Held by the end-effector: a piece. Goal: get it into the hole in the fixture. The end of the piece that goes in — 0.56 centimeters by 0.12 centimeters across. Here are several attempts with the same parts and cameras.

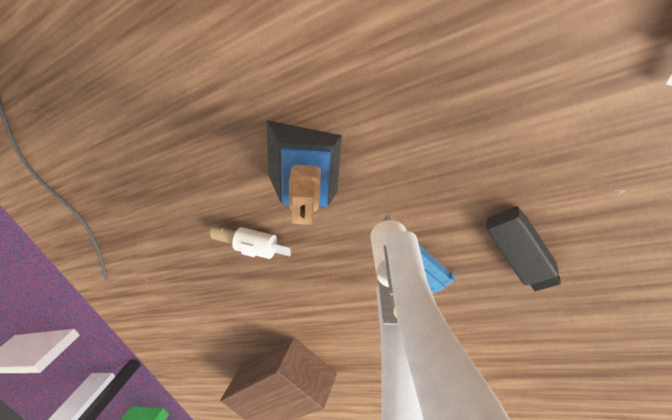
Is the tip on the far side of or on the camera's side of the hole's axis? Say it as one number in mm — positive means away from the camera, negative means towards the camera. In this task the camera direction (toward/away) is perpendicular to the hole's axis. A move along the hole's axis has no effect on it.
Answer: 3.5
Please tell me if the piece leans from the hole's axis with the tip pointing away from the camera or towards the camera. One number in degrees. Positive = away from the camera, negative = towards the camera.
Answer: 5.4
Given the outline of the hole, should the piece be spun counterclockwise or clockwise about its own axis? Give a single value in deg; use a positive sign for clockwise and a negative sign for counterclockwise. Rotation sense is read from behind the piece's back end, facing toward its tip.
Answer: -19.8
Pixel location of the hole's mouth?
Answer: (302, 211)
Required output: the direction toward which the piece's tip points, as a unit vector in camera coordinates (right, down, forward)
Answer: [-0.01, -0.50, 0.87]
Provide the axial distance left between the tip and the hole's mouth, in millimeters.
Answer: 2.2

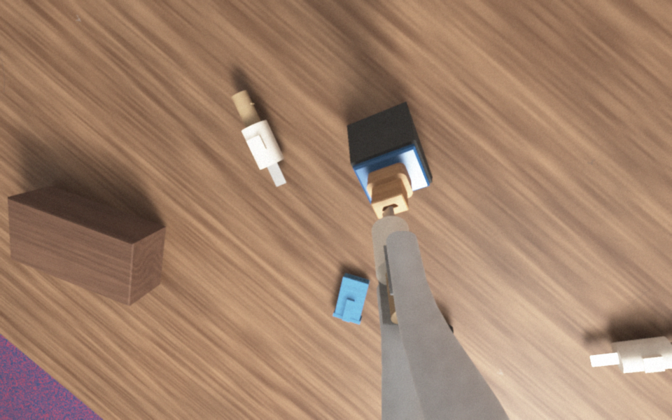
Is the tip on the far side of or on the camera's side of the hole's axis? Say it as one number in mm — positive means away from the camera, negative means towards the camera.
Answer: -1.2
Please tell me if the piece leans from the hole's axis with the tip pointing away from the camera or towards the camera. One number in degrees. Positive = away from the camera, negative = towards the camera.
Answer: -4.0
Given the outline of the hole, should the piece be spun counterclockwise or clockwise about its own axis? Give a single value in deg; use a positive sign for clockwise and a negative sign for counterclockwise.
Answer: 28.7
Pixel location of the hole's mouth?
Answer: (389, 207)
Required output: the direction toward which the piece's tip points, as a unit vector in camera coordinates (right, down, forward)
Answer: [0.00, -0.62, 0.78]
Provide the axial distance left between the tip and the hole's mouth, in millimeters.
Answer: 3.9

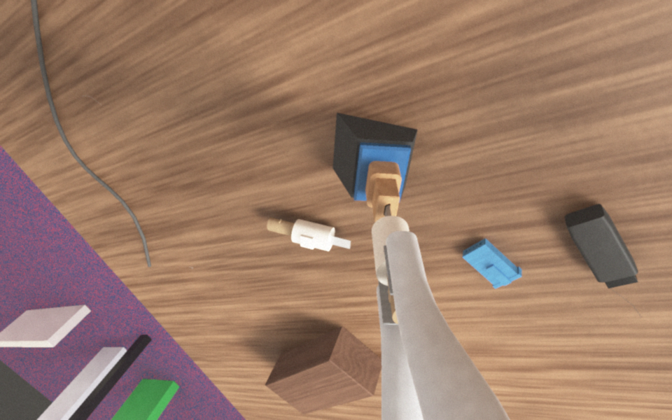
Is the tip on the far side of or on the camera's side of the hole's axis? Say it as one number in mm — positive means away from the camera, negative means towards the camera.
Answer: 0.0
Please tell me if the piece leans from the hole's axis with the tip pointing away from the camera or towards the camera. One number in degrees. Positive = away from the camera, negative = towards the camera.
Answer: 0.0
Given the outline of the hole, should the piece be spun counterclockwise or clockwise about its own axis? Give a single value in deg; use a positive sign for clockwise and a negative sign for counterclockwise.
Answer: 0.0
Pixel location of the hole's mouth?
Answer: (386, 210)
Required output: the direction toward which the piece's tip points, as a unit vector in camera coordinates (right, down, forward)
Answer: [0.00, -0.62, 0.78]
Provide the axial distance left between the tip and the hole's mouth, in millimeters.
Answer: 0.2

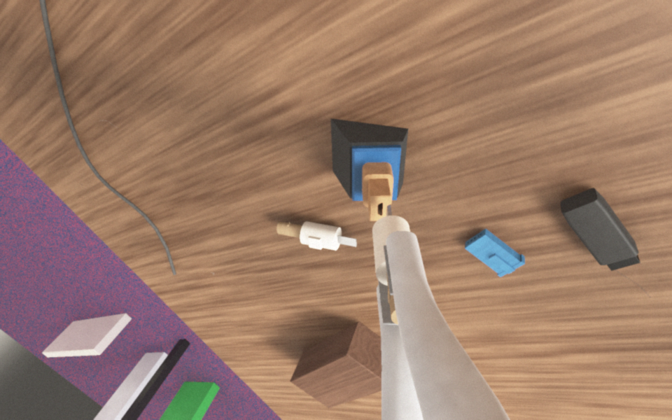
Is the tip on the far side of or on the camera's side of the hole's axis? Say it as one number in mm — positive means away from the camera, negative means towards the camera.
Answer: -3.9
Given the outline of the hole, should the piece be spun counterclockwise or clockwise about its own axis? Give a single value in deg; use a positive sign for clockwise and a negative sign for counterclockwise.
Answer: -1.9
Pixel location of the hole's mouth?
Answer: (380, 209)
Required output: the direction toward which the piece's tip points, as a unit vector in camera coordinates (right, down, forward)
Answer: [0.02, -0.63, 0.78]
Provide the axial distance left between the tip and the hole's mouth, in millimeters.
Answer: 5.8

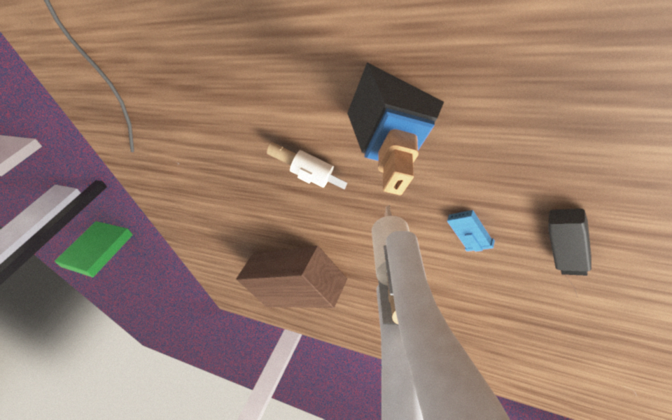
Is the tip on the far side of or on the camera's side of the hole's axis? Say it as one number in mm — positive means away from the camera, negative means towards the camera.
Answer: 0.3
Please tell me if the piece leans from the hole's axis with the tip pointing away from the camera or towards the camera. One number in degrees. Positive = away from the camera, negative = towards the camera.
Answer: 15.9
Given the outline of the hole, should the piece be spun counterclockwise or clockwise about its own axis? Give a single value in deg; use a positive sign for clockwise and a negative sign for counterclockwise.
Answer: 12.0
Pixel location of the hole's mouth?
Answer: (397, 184)
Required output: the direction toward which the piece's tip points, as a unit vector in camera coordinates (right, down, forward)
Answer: [0.00, -0.62, 0.78]
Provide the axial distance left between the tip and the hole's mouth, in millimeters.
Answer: 11.7

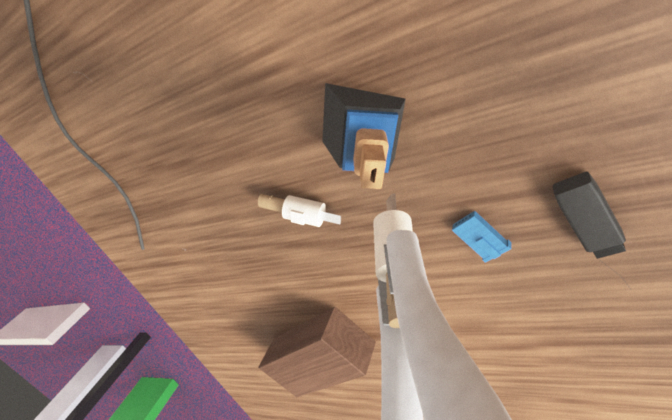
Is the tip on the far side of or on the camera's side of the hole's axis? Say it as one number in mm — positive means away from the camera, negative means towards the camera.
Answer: 4.6
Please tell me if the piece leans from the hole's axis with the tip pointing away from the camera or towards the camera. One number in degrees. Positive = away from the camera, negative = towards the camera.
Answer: -12.2
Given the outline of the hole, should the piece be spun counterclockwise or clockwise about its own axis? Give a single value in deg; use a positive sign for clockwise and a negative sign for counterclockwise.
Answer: -16.7
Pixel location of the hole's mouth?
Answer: (373, 175)
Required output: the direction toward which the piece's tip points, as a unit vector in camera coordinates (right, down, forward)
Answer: [0.02, -0.78, 0.63]
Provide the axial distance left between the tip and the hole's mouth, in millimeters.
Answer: 8.5

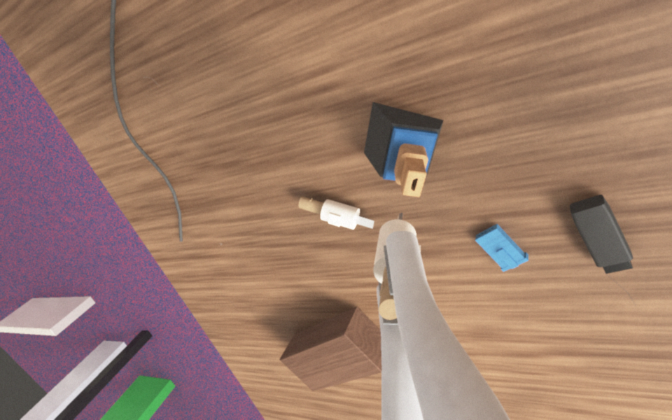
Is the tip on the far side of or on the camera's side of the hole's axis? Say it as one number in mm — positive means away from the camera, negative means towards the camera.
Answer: -3.0
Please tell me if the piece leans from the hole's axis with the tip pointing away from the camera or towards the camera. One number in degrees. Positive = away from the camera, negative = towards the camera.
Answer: 6.2
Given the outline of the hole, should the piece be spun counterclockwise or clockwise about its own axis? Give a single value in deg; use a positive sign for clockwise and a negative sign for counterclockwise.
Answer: -4.4
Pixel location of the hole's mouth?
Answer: (414, 184)
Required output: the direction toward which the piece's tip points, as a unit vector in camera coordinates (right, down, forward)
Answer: [0.18, -0.52, 0.83]
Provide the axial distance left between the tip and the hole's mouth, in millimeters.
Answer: 24.8

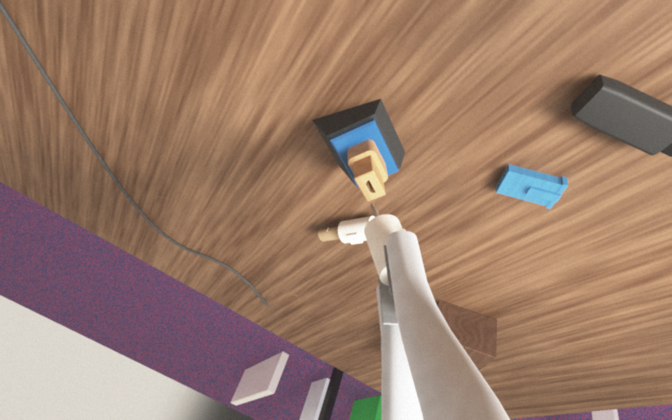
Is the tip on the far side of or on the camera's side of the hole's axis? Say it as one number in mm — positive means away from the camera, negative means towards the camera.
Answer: 1.6
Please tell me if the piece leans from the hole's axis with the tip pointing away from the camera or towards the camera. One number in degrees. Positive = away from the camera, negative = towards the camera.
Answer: -5.7
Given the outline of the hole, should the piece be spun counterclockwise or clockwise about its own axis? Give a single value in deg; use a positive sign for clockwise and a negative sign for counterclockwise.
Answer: -0.6
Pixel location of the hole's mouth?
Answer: (370, 187)
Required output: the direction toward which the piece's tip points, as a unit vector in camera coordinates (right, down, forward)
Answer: [-0.19, -0.66, 0.72]
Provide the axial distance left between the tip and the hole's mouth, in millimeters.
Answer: 10.2
